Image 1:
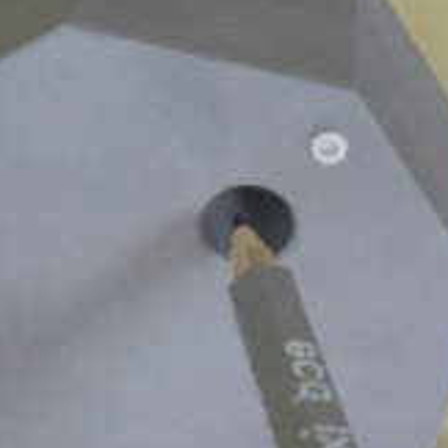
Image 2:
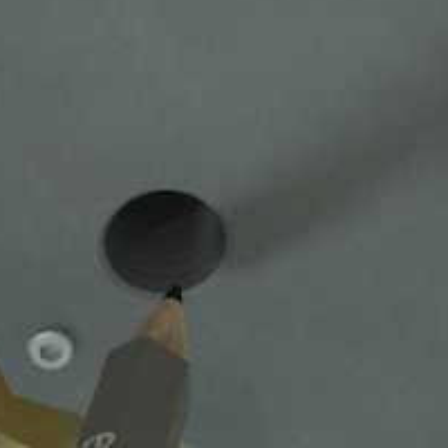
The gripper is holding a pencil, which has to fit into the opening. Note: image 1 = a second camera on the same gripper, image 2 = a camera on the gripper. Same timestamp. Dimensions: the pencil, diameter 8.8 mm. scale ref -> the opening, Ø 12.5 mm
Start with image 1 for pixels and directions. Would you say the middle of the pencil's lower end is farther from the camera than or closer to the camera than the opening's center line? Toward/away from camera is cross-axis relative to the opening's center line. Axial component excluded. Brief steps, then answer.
Image 1: leading end at [236, 217], opening at [247, 227]
Image 2: leading end at [176, 288], opening at [165, 246]
Let g be the gap along the axis, d the offset away from image 1's camera, and s the offset to the right in image 1
s ≈ -1.6 mm
In image 1 it looks -1.1 mm out along the axis: 0.58 g + 0.81 d + 0.01 s = -1.1
In image 2 it looks 4.3 mm out along the axis: 0.57 g - 0.76 d - 0.32 s = 4.3
Solving: g = 2.5 mm, d = -3.1 mm
Answer: closer
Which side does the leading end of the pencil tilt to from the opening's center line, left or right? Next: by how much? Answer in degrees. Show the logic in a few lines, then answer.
Leading end at [236, 217]
30 mm back along its center line: [289, 374]
If it were straight, that would be at [211, 378]
The difference has a component of 77.1 px right
At about 9.08 px/mm, that's 77.1 / 9.08 = 8.5 mm
Its back end leans asin(8.5 / 30) = 16° that way, so its leading end points left
Answer: 16 deg left
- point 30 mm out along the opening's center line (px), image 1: [224, 387]
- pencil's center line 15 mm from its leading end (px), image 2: [150, 374]
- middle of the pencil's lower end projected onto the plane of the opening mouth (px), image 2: [173, 274]
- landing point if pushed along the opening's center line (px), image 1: [237, 206]
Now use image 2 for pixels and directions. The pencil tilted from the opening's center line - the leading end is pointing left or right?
right
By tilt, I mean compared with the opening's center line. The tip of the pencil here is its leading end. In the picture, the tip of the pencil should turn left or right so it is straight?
left
